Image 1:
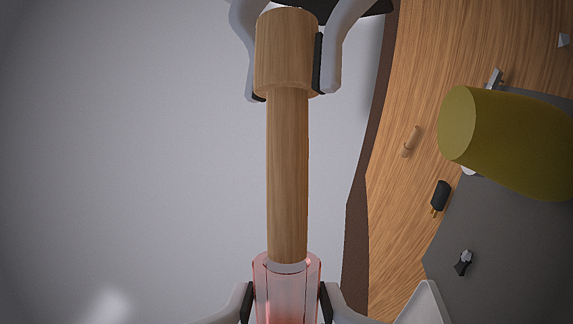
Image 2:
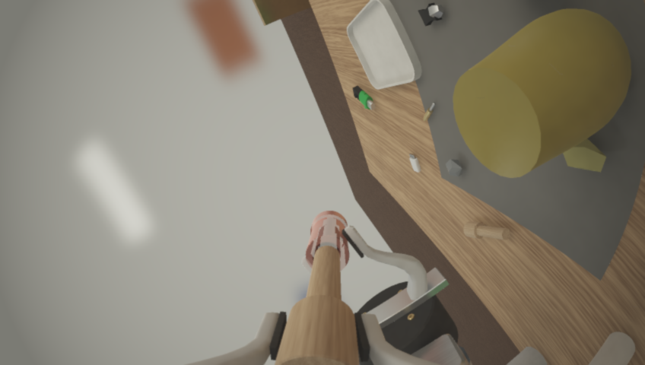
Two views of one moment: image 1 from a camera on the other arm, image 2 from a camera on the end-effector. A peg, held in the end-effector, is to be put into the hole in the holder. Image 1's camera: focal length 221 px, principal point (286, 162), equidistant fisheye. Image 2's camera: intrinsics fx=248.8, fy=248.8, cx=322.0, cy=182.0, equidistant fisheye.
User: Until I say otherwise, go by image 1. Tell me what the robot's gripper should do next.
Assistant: It's lined up and straight, so guide it straight in.
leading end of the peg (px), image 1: (287, 254)
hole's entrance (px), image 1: (286, 261)
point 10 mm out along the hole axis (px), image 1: (286, 237)
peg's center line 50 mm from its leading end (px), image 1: (287, 116)
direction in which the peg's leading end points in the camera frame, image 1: [0.00, 1.00, 0.03]
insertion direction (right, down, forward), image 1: [0.00, 1.00, 0.03]
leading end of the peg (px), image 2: (327, 257)
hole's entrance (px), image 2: (327, 255)
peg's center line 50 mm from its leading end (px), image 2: (322, 307)
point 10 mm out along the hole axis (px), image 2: (326, 263)
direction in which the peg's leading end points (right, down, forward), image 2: [0.05, -0.12, 0.99]
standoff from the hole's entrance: 3 mm
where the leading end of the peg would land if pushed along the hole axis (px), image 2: (327, 255)
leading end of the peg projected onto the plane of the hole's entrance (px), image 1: (287, 261)
